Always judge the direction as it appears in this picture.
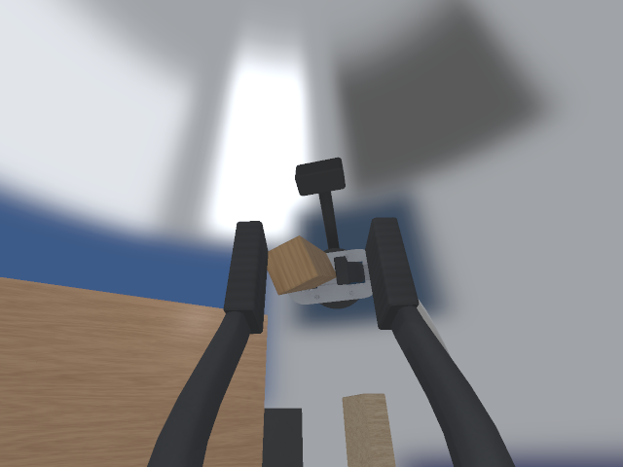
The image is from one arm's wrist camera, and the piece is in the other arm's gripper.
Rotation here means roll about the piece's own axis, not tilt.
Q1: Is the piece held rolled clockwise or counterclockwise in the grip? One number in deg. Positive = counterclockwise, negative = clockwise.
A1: 19
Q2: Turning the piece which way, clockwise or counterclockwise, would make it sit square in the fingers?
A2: Clockwise
